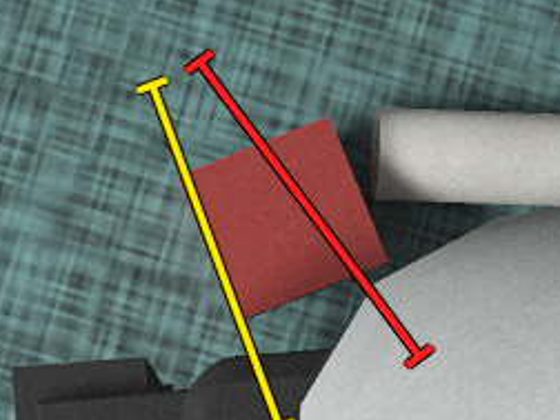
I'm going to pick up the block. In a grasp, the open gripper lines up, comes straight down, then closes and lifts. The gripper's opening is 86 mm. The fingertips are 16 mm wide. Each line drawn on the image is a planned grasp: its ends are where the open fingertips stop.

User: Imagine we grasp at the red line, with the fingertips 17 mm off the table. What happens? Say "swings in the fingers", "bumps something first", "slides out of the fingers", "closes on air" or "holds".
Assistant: holds
